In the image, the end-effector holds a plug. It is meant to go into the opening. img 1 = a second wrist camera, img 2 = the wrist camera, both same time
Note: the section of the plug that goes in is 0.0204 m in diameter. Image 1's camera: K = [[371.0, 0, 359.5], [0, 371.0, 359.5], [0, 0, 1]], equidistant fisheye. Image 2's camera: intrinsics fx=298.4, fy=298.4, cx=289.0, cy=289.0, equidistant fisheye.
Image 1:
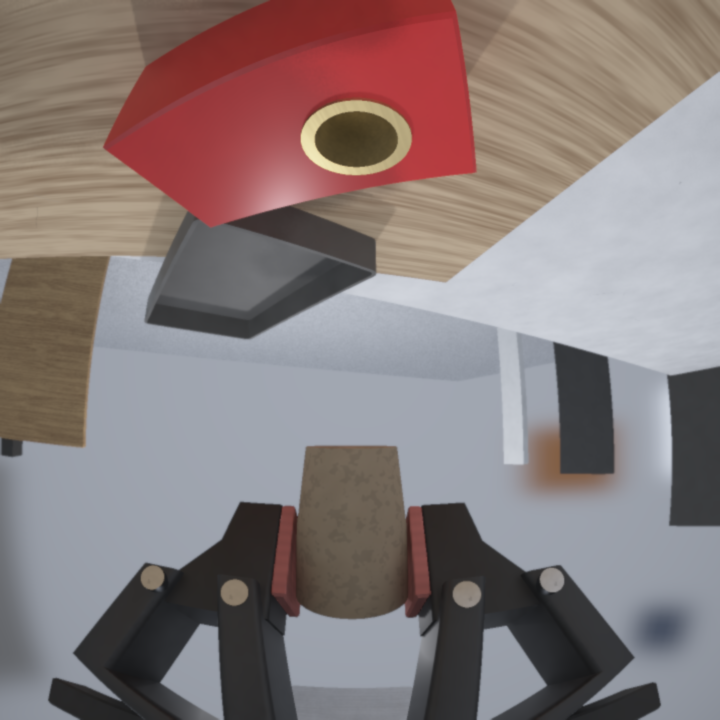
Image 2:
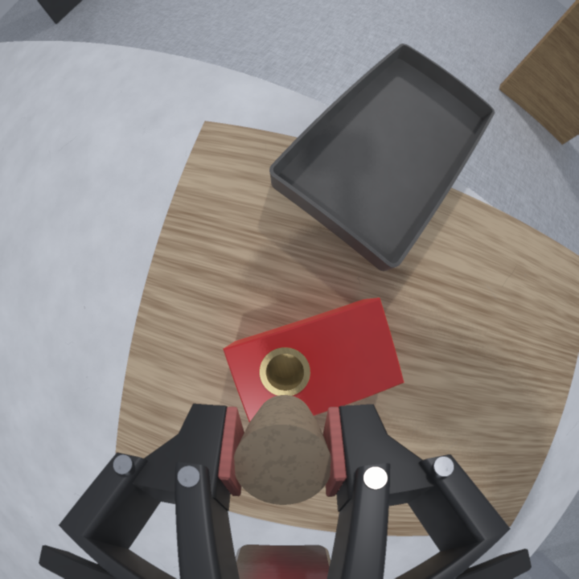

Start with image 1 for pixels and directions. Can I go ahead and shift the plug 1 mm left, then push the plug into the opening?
Not yet. That move goes the wrong way. Move the plug 1 mm right. Then slide it straight in.
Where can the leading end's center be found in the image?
[351, 446]
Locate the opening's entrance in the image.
[356, 141]
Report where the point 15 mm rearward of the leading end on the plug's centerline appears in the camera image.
[351, 524]
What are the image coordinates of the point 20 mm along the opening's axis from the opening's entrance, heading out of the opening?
[356, 203]
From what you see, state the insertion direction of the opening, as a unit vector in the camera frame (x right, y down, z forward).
[0.00, -0.98, 0.20]
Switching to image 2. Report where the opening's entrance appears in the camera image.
[284, 372]
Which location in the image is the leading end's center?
[284, 420]
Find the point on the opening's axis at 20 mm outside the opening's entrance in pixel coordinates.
[284, 381]
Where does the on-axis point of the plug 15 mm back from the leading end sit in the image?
[283, 440]
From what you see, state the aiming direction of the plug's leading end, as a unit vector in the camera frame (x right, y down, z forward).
[0.00, 0.06, 1.00]
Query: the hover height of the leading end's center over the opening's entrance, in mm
72 mm
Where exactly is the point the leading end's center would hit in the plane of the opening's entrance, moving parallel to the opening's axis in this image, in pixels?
[286, 371]
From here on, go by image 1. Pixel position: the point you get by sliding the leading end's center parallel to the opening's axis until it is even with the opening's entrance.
[352, 142]
